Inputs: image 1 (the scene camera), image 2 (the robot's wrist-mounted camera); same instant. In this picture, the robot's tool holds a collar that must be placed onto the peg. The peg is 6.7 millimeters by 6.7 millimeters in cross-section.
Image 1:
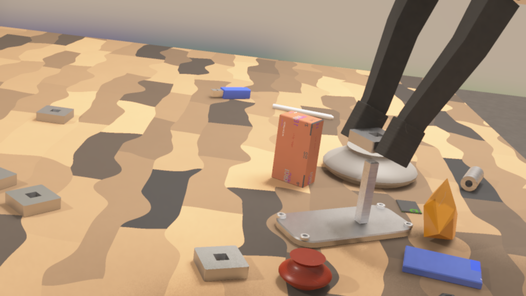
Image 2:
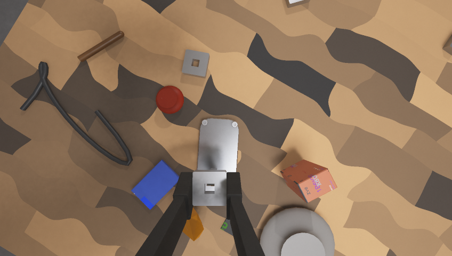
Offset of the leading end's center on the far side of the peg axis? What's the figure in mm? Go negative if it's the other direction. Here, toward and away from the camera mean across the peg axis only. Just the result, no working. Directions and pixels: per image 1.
0.6

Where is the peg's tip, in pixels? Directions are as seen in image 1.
(372, 160)

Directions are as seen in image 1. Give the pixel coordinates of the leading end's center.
(374, 145)

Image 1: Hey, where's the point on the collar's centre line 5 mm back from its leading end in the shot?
(375, 138)

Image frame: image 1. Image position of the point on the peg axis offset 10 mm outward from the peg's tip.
(374, 146)

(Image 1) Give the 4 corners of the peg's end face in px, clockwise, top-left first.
(366, 159), (373, 159), (377, 162), (371, 162)

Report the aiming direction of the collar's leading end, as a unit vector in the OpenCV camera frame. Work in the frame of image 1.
[-0.12, 0.94, 0.32]

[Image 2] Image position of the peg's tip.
(210, 182)

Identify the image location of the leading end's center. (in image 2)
(210, 185)

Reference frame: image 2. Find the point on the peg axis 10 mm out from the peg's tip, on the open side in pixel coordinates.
(209, 185)

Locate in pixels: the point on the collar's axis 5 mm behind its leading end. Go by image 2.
(209, 187)

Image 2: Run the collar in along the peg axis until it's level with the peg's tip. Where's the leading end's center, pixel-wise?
(211, 182)

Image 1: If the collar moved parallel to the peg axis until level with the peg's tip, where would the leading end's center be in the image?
(371, 160)

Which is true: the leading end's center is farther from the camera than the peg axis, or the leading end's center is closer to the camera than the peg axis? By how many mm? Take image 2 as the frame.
0.0 mm

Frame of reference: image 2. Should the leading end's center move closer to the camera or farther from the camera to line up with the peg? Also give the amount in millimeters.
0.0 mm
